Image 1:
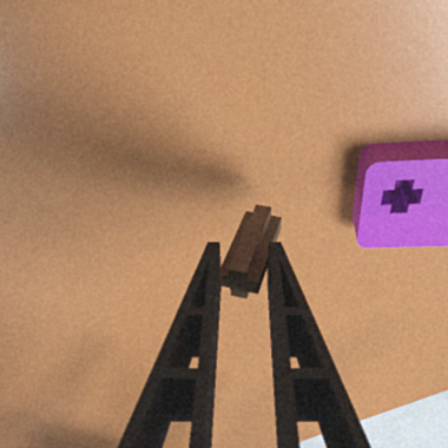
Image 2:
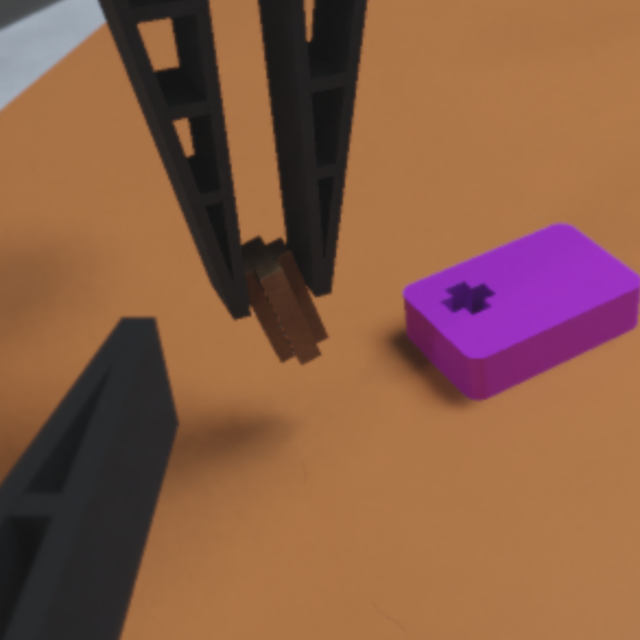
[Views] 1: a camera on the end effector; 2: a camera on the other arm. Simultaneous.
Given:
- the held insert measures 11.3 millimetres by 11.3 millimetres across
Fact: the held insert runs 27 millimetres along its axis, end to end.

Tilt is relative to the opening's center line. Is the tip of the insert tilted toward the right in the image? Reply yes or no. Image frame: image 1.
yes

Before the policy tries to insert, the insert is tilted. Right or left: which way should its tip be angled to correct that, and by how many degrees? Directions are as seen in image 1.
Left, 14 degrees

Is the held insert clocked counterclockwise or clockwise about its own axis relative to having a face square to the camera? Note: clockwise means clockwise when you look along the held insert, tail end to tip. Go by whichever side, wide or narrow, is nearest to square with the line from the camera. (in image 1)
Counterclockwise

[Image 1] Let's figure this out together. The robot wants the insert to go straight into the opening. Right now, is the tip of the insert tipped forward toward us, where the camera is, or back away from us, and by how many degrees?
Forward toward us, 3 degrees.
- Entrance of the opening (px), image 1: x=401, y=197
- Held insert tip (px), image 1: x=263, y=219
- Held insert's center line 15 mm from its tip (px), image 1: x=250, y=253
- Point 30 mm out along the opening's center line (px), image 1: x=427, y=260
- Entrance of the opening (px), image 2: x=467, y=297
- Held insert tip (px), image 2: x=301, y=344
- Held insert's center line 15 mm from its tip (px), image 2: x=279, y=298
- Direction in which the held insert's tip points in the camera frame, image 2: [0.18, 0.56, 0.81]
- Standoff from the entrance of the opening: 0.0077 m
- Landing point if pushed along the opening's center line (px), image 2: x=306, y=371
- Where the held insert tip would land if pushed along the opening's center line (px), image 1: x=264, y=205
